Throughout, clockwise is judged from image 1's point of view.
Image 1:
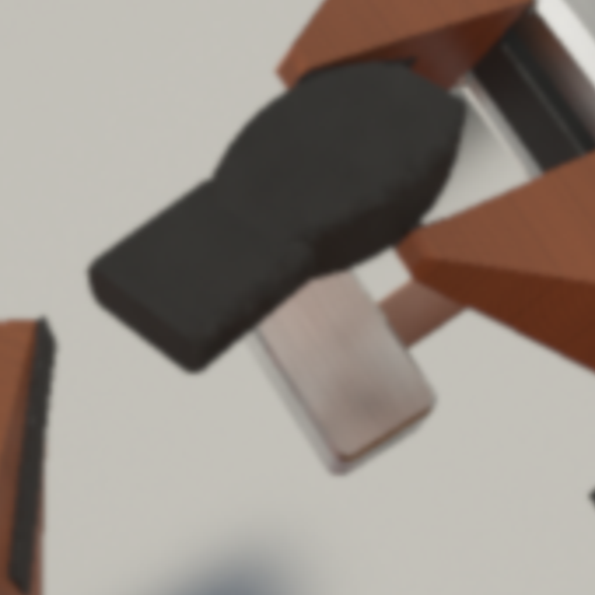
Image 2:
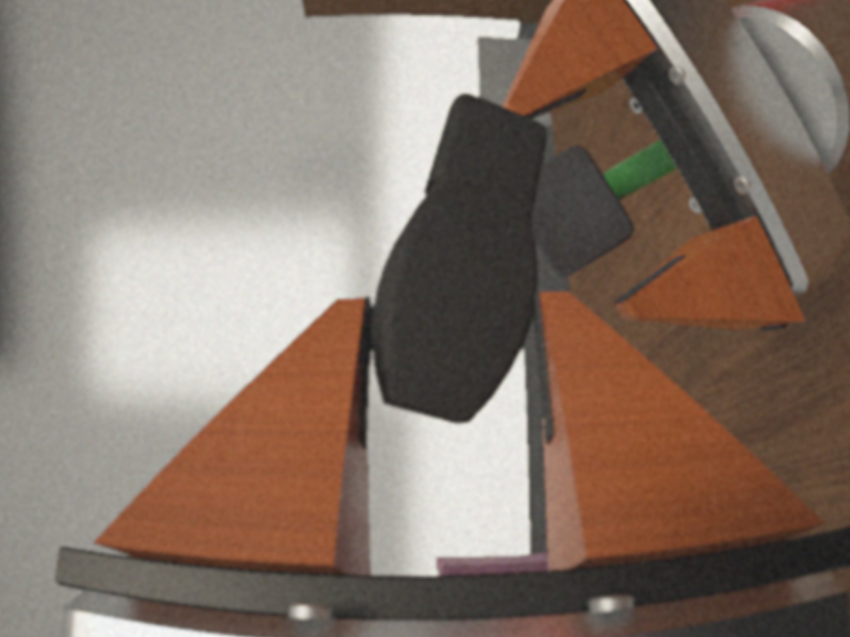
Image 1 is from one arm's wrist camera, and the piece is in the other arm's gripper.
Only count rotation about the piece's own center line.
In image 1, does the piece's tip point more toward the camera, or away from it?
toward
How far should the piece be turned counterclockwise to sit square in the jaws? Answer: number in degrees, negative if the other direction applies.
-19.5
